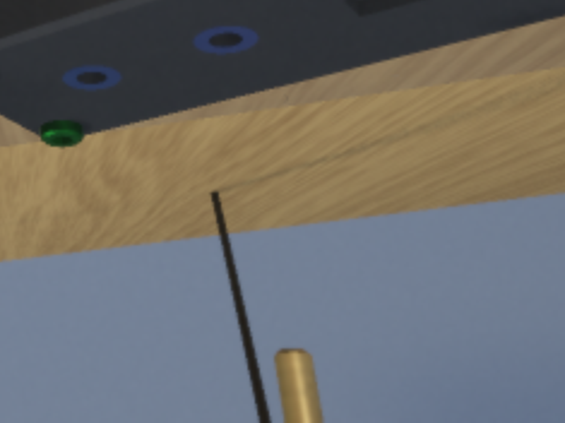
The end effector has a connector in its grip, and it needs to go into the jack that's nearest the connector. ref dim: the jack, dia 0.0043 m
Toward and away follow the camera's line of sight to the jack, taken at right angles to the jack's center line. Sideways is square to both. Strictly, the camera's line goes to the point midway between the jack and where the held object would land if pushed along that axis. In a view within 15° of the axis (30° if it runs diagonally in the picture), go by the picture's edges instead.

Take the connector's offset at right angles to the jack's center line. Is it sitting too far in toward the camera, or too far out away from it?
Too far out away from it
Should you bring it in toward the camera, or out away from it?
In toward the camera
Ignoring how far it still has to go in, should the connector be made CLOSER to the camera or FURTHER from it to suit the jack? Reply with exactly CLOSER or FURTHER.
CLOSER
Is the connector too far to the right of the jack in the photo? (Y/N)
Y
